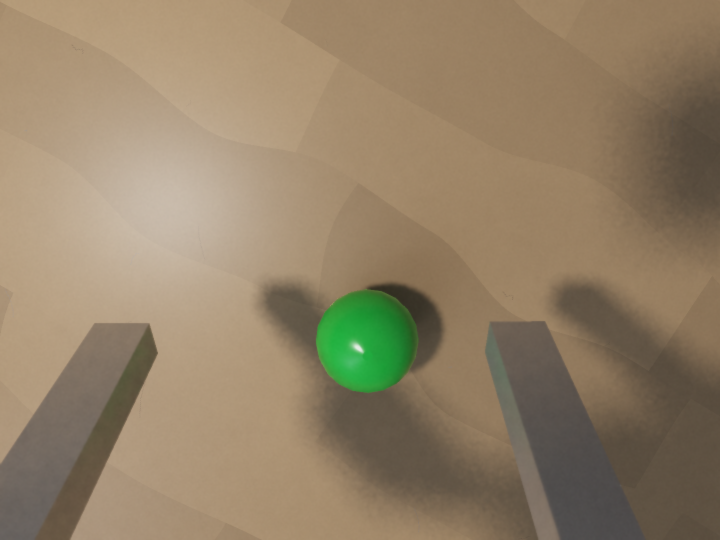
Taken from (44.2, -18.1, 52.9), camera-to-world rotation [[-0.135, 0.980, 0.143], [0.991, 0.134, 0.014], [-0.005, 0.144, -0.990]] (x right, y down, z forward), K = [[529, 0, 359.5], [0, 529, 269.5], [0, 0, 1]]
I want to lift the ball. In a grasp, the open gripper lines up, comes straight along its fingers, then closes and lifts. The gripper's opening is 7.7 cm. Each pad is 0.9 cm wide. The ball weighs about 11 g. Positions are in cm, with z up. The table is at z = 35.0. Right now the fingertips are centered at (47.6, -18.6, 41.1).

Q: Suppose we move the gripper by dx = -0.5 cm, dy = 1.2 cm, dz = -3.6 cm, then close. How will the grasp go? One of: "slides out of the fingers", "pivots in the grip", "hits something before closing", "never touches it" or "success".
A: slides out of the fingers

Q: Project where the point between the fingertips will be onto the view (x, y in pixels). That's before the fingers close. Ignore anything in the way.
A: (371, 294)

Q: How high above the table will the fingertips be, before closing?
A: 2.4 cm

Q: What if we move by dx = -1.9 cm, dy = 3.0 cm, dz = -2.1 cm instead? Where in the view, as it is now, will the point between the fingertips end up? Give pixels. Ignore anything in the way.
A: (447, 262)

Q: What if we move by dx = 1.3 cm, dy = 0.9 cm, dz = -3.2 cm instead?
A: (353, 355)

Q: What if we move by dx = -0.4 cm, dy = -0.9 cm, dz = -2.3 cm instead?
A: (295, 294)

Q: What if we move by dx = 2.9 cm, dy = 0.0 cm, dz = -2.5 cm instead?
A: (314, 409)

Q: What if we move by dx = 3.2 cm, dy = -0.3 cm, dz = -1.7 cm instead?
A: (298, 433)

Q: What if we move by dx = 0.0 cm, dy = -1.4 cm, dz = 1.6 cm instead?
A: (242, 349)

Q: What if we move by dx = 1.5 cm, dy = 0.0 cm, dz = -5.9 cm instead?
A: (328, 334)

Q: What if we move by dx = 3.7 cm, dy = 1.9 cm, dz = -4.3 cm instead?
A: (373, 419)
